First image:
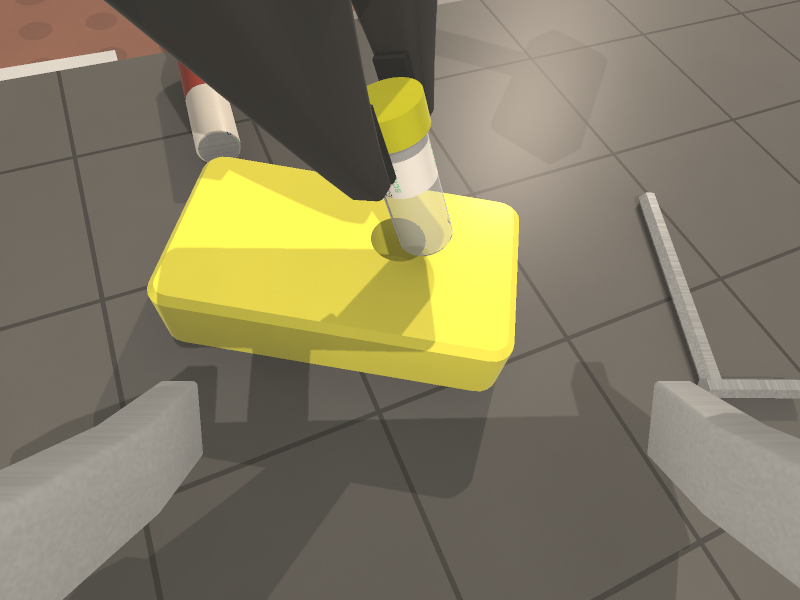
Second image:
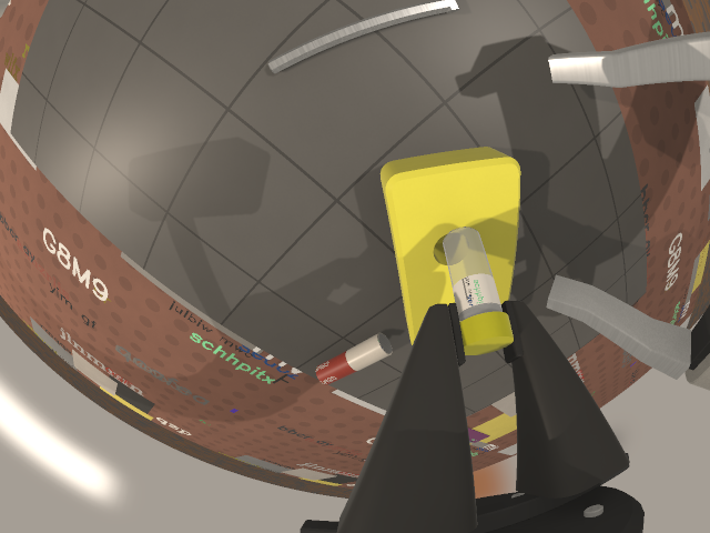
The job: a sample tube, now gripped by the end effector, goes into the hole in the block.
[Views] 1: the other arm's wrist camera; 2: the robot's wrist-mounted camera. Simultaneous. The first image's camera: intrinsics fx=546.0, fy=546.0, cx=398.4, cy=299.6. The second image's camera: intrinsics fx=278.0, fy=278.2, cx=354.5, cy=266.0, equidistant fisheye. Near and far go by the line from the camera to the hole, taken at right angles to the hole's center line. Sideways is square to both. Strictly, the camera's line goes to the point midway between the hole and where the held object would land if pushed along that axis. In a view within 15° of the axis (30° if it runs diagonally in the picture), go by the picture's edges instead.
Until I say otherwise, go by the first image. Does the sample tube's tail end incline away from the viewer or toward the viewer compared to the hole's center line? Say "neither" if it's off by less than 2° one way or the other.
away

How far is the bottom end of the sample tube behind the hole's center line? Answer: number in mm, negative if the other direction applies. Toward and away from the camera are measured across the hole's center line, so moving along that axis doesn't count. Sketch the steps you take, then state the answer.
The first image: leading end at (427, 238), hole at (398, 239)
The second image: leading end at (460, 238), hole at (451, 249)
Let g be the gap along the axis, d the offset away from the first image's camera, and s the offset to the right in the first image
s ≈ 7.4 mm
In the first image it looks 1.1 mm out along the axis: 0.62 g + 0.78 d - 0.03 s = 1.1
In the second image it looks -1.8 mm out along the axis: 0.59 g - 0.31 d - 0.74 s = -1.8
Solving: g = 5.0 mm, d = -2.3 mm
Final answer: -2.3

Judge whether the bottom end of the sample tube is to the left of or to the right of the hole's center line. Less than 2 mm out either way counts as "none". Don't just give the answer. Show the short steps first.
Leading end at (427, 238), hole at (398, 239)
Gap along the axis ≈ 5.1 mm
Pushed straight in, it lands at (424, 250)
Its miss has a component of 27.7 px to the right
Scale that way ≈ 3.73 px/mm
Offset = 27.7 / 3.73 = 7.4 mm
Final answer: right

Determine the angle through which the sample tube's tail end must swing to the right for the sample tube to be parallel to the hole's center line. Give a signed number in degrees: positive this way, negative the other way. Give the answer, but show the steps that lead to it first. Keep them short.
Leading end at (427, 238)
30 mm back along its center line: (396, 141)
If it were straight, that would be at (444, 151)
The difference has a component of 48.7 px to the left
At about 4.63 px/mm, that's 48.7 / 4.63 = 10.5 mm
Its tail end leans asin(10.5 / 30) = 20° that way, so its leading end points to the right
Final answer: 20
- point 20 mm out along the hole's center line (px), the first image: (405, 187)
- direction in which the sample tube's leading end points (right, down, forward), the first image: [0.26, 0.63, 0.74]
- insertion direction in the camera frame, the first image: [-0.08, 0.52, 0.85]
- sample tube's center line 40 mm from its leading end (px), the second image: (486, 346)
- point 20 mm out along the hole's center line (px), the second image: (468, 280)
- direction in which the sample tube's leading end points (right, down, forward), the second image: [0.00, -0.83, 0.56]
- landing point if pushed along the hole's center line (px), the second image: (456, 231)
